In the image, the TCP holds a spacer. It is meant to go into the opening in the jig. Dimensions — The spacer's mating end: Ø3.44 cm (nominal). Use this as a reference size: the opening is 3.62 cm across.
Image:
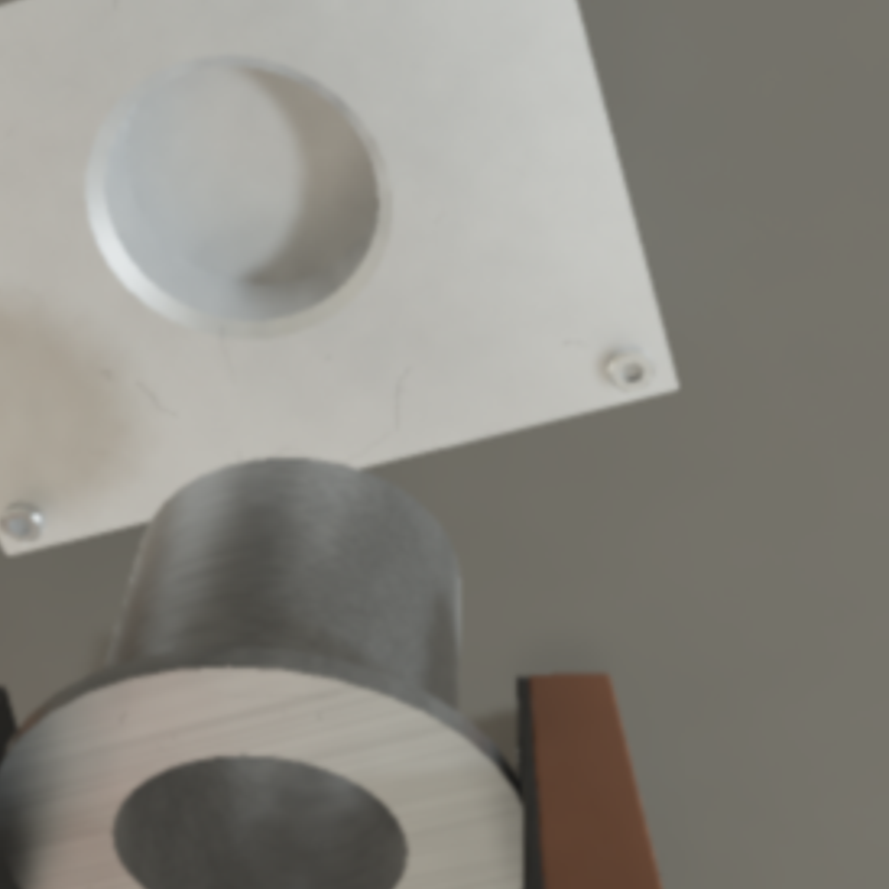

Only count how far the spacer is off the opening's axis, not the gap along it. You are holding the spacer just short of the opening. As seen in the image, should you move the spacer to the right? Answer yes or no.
No
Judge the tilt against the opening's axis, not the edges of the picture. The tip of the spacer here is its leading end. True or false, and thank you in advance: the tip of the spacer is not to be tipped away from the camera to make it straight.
False
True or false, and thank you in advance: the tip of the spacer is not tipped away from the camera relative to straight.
True
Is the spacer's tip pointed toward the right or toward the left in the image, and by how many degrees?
Toward the left, 1.9°
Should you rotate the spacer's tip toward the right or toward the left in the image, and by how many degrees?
Toward the right, 1.9°
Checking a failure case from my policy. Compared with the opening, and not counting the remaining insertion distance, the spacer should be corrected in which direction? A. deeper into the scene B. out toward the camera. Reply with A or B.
B
